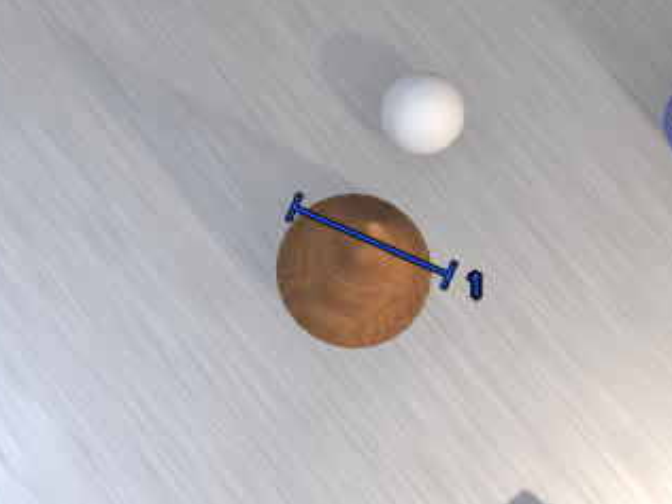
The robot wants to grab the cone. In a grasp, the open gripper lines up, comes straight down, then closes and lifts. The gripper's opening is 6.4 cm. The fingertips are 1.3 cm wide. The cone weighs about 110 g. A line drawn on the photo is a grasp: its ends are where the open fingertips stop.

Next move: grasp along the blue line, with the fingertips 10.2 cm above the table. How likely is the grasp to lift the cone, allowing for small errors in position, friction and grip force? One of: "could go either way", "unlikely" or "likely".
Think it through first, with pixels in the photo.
Open fingertips: (294, 207) and (449, 275)
Way in: clear.
The fingers overlap it by 1.6 cm from their tips.
Width at the pads: 1.4 cm
Once gripped, the pads press on it about 15° from head-on.
Weight: about 110 g
Center of mass: (358, 260), 0.1 cm horizontally from the middle of where it's gripped
The pads can hold that.
Answer: likely
